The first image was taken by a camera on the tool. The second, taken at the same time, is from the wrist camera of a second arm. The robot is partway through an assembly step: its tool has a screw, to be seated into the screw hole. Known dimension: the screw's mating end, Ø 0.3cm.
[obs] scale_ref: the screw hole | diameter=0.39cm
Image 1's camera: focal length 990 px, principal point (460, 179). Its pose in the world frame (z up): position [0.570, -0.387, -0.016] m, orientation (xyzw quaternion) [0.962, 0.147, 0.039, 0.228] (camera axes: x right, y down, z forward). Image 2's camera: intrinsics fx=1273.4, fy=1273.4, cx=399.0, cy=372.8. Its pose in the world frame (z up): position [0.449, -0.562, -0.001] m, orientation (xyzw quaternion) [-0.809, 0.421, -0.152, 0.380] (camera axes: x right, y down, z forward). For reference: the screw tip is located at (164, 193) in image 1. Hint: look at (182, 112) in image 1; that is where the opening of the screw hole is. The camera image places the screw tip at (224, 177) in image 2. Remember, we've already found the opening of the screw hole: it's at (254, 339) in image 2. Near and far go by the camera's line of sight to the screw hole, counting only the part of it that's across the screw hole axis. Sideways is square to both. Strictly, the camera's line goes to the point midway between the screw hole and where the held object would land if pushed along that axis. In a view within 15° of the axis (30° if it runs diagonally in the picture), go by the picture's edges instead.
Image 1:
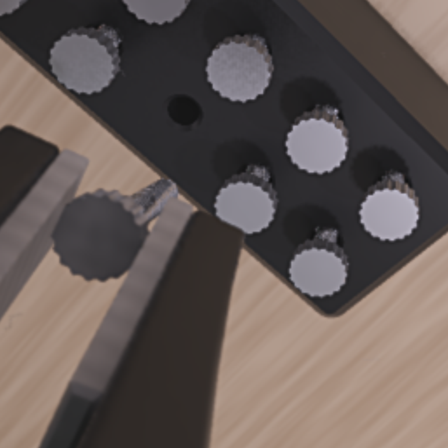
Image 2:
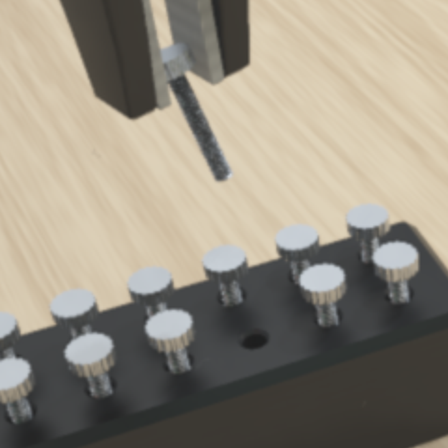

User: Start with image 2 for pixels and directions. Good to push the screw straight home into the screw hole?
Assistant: Not yet. Swing the screw's tail end 14.0 degrees to the right and 10.1 degrees nearer to the camera, pivoting on its tip. Shift the screw 6 mm nearer to the camera. Then guide it straight in.
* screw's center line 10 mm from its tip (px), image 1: (134, 213)
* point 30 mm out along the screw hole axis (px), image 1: (107, 233)
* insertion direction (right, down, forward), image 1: [-0.01, -0.45, 0.89]
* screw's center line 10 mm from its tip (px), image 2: (195, 117)
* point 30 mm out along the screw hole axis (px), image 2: (222, 179)
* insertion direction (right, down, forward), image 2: [0.07, 0.74, 0.66]
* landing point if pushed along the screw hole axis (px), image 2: (251, 317)
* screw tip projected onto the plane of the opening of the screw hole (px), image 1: (220, 92)
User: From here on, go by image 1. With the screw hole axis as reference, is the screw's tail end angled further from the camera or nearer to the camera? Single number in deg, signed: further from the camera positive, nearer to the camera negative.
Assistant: -15.0
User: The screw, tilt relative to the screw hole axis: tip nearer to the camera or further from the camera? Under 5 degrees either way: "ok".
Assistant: further
